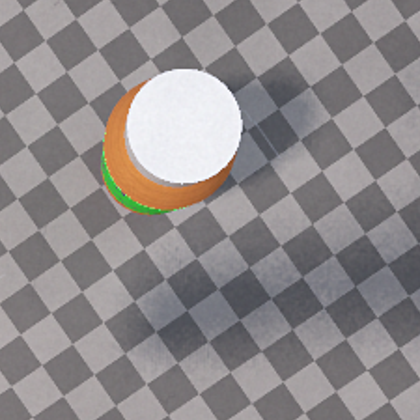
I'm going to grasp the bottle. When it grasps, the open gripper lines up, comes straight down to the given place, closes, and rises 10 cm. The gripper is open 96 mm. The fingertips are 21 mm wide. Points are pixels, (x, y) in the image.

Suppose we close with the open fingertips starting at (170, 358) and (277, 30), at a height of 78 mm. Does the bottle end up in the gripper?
No
